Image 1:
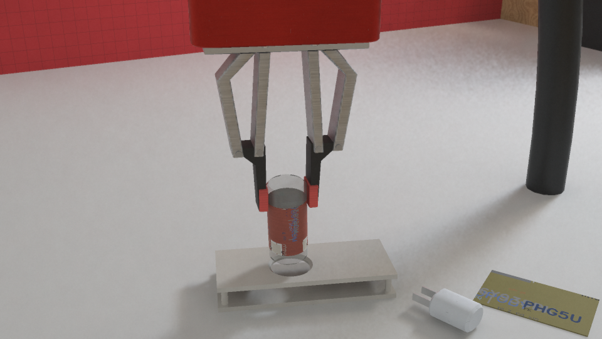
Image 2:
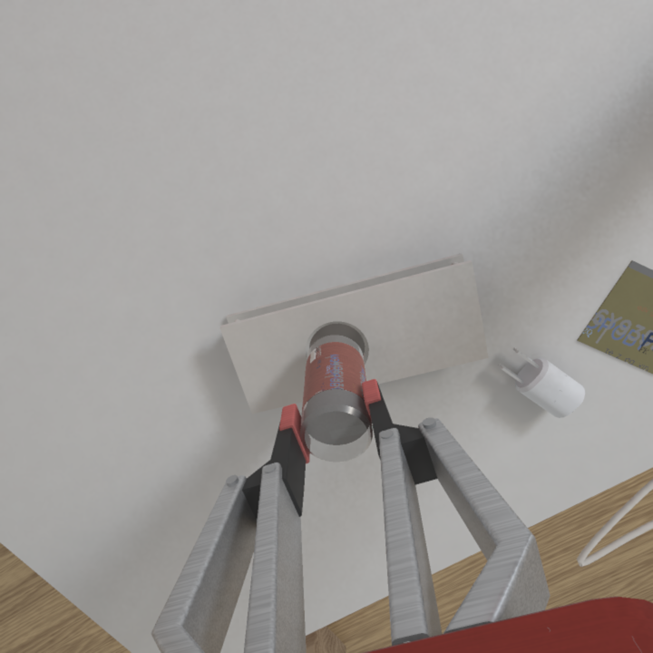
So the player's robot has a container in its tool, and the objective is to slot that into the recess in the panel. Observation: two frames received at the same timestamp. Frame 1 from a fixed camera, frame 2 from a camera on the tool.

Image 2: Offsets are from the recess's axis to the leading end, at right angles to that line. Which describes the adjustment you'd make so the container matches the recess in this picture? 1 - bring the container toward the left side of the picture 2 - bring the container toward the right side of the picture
2
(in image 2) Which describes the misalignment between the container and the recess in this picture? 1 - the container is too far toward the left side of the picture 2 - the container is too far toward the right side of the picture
1
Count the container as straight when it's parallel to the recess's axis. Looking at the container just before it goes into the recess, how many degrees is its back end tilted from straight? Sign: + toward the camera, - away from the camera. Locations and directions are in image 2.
-5°
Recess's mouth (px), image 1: [290, 264]
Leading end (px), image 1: [288, 254]
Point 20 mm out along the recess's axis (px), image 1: [290, 242]
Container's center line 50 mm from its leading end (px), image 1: [286, 201]
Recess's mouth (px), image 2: [337, 351]
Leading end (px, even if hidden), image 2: [334, 358]
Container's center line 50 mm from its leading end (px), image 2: [336, 413]
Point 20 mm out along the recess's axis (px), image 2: [338, 366]
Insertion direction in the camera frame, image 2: [0.02, -0.35, 0.94]
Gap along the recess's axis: 9.1 mm
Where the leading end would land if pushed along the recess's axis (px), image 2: [334, 351]
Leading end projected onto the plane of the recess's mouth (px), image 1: [288, 264]
